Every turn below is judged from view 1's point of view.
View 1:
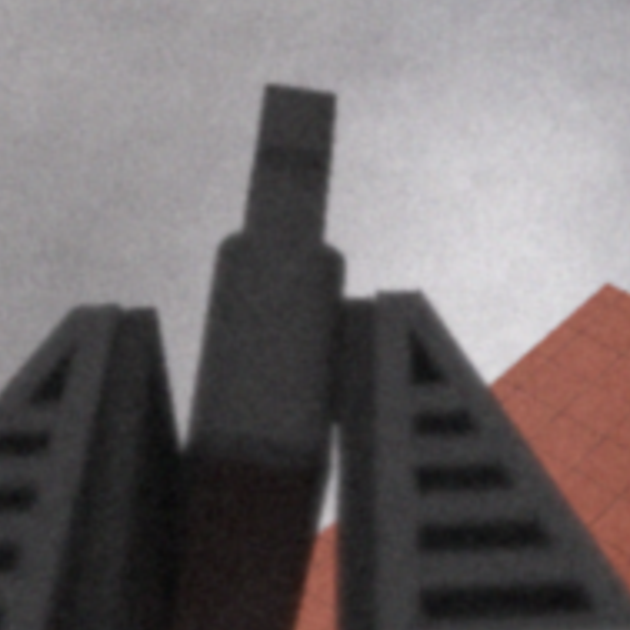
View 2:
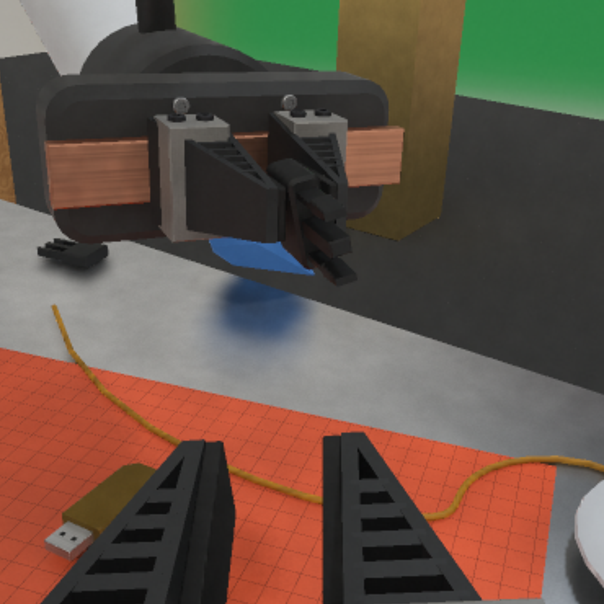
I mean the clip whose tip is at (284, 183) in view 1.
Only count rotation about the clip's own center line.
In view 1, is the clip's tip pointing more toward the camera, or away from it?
Away
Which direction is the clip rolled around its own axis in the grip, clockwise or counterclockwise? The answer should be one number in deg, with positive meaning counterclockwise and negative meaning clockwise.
-12.6
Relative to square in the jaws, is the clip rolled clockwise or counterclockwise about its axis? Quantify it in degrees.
Clockwise, 12.6 degrees
